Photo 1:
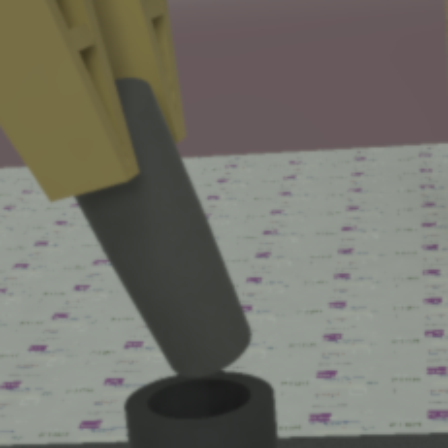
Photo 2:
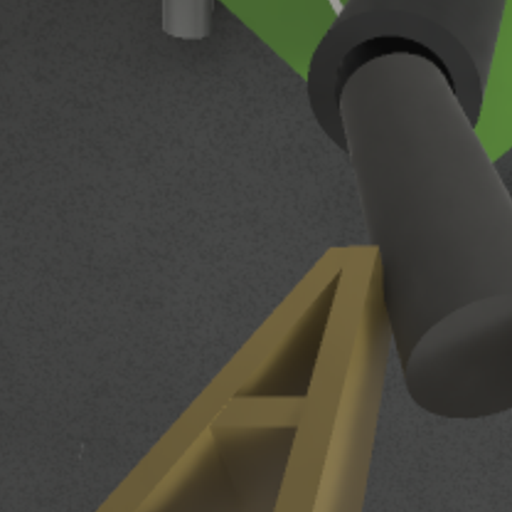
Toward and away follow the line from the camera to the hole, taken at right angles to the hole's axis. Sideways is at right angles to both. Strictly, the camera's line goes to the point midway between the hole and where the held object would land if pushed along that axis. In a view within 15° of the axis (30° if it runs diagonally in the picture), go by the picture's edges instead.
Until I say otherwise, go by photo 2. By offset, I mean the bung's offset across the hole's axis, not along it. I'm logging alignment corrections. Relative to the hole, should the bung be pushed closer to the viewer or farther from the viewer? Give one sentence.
It should be pushed farther from the viewer.

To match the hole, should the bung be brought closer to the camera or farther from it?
Farther

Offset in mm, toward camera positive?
3 mm

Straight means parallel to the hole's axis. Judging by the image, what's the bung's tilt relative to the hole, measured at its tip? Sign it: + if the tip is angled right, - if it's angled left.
-24°
